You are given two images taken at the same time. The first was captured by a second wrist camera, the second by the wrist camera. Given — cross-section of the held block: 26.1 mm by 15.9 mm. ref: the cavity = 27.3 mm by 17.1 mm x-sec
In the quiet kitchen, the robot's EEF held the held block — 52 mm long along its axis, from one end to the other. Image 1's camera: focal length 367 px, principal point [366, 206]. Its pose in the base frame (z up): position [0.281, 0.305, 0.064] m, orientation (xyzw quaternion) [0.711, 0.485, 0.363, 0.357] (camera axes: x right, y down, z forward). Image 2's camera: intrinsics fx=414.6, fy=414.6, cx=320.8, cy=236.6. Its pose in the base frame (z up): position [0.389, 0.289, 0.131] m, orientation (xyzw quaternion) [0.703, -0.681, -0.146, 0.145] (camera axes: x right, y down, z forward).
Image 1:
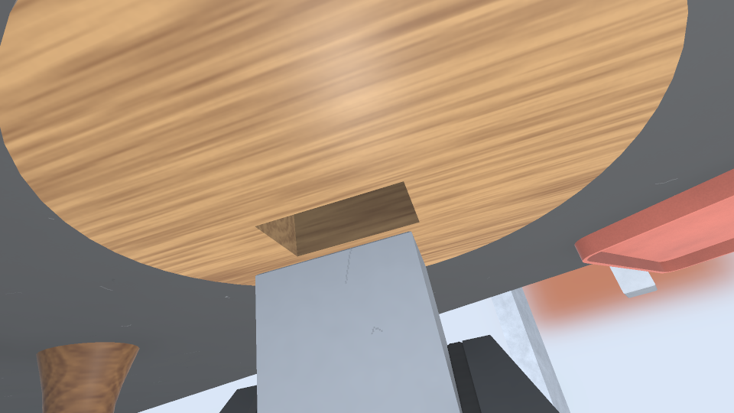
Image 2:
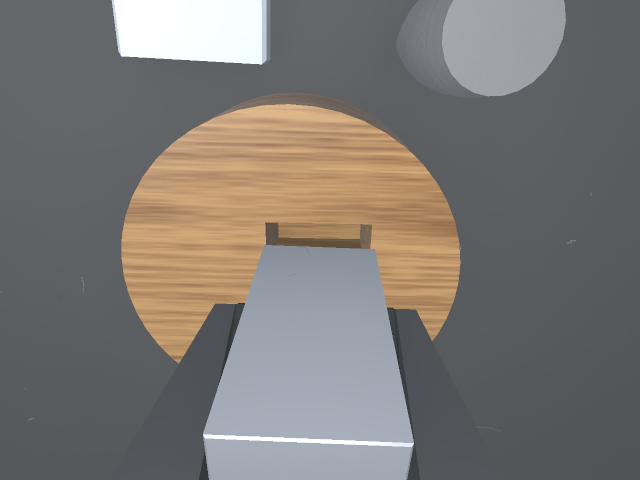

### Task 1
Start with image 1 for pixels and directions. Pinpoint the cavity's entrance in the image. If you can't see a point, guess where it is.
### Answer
[343, 224]
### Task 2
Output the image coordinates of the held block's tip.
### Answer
[346, 269]
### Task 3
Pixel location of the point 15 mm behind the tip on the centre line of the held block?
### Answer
[360, 359]
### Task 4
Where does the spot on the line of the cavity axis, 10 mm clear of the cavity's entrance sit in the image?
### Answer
[351, 273]
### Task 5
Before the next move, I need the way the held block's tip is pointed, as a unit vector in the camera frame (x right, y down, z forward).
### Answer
[-0.17, -0.84, 0.52]
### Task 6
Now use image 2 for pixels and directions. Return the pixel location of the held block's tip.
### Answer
[318, 275]
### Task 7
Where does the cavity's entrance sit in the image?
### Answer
[318, 253]
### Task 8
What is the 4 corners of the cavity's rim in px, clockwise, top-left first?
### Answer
[265, 222], [372, 224], [367, 282], [267, 280]
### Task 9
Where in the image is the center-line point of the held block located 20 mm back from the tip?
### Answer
[315, 327]
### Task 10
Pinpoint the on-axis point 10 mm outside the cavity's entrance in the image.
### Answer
[317, 271]
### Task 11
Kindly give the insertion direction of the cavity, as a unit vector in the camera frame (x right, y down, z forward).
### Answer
[0.01, -0.40, 0.92]
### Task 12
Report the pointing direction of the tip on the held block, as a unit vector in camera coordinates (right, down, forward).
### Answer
[0.02, -0.44, 0.90]
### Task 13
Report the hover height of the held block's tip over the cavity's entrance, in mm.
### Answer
9 mm
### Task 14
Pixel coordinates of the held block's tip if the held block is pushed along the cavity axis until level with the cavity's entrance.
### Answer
[319, 258]
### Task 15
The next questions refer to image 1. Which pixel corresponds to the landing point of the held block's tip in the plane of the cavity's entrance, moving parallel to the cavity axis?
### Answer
[339, 221]
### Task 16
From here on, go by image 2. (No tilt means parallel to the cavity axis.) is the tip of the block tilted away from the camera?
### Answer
no
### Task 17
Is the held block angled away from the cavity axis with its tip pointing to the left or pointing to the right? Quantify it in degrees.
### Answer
right, 1 degree
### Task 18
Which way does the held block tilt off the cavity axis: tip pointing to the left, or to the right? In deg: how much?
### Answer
right, 1 degree
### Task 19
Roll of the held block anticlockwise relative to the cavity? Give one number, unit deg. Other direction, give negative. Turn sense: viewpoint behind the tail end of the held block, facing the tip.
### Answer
-1
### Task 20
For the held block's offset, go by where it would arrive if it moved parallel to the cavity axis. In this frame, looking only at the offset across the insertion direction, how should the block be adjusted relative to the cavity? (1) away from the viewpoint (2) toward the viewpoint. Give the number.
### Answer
2
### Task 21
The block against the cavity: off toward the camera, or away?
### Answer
away
